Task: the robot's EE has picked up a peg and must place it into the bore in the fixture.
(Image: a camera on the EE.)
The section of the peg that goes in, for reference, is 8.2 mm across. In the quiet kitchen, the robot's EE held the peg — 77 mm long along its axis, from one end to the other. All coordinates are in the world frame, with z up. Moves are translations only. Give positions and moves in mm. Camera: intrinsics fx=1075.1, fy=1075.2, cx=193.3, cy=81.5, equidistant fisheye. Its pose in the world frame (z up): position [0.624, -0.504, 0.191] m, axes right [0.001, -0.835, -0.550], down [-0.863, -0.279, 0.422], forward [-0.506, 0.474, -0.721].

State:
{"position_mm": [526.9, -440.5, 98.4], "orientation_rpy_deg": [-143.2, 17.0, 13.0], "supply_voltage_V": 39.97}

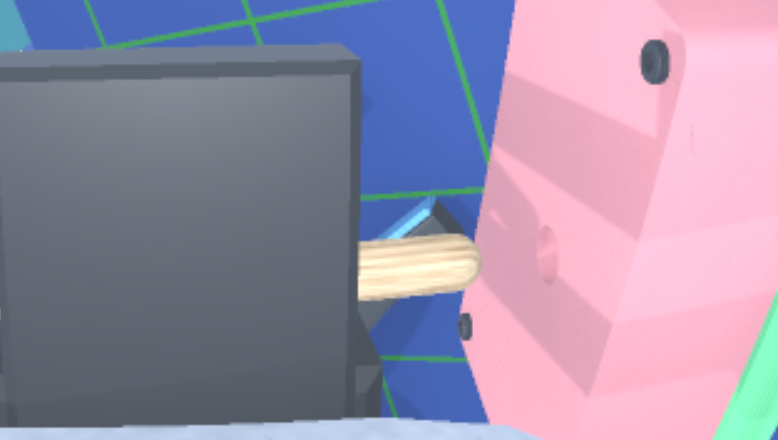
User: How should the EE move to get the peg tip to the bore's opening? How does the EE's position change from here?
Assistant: [0.0, -8.3, -6.1]
